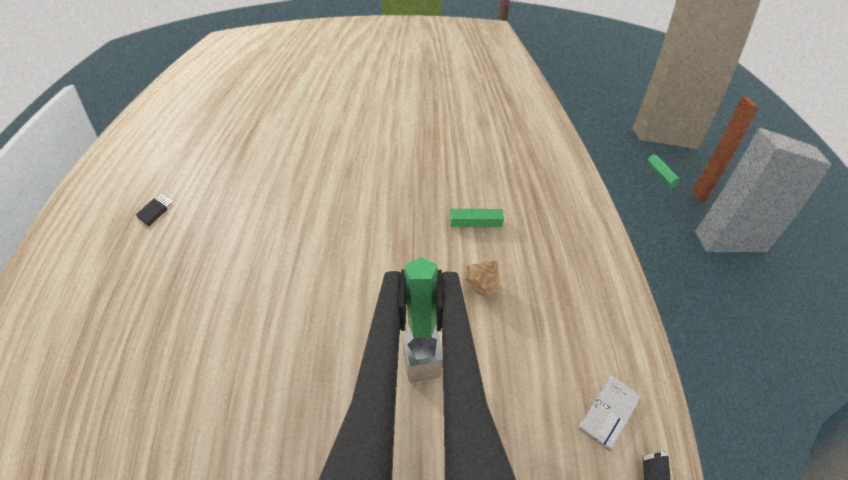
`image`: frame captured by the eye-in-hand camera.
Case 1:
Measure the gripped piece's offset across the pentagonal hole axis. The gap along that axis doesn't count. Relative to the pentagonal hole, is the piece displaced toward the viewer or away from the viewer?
Away from the viewer
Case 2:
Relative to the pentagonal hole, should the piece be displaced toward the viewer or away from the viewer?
Toward the viewer
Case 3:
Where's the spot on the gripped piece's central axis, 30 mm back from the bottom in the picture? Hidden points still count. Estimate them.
(421,280)
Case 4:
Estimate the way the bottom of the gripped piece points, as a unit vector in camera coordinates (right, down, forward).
[0.01, 0.77, 0.63]
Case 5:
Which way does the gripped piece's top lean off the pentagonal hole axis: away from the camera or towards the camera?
away
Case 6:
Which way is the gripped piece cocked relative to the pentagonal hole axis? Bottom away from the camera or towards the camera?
towards
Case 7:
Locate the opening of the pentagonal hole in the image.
(423,346)
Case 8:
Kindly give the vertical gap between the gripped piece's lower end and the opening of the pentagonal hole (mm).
17.0 mm
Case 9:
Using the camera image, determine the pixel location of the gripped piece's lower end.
(422,327)
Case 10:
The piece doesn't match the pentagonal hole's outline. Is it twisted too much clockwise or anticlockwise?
clockwise
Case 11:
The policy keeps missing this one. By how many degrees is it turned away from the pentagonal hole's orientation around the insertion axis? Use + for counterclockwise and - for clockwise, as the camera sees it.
-12°
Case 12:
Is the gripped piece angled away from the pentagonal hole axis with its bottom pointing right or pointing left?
right
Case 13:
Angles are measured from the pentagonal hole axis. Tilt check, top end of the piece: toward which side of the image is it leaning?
Left
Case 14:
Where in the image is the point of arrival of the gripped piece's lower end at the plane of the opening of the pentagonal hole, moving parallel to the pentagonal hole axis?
(421,344)
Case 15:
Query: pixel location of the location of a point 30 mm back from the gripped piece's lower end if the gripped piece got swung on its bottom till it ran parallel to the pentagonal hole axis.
(424,290)
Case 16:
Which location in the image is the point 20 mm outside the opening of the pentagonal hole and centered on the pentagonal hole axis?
(424,326)
